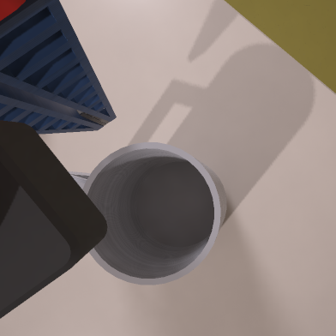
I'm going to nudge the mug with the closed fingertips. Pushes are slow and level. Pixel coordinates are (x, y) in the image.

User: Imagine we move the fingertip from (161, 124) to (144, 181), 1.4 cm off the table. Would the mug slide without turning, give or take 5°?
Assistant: No.
